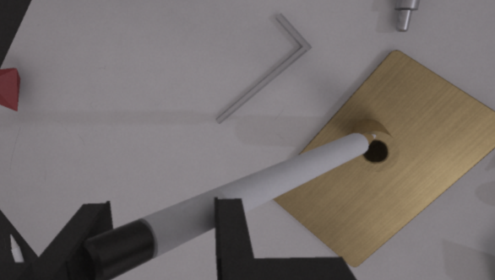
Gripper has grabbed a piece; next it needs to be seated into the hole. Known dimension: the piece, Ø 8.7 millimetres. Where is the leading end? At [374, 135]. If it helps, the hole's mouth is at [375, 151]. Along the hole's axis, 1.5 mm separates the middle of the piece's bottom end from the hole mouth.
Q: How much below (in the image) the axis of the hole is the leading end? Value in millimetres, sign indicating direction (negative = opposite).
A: -7.3

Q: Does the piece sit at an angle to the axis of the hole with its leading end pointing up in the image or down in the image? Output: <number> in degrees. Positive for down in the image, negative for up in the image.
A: -3.7

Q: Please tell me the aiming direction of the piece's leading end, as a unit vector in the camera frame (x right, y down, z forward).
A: [0.77, -0.14, 0.63]

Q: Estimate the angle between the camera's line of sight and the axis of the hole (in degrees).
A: 12.7

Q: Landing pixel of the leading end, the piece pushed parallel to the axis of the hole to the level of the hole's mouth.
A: [374, 135]

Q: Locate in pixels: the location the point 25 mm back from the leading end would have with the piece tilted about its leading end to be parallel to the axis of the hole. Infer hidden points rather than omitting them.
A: [381, 147]
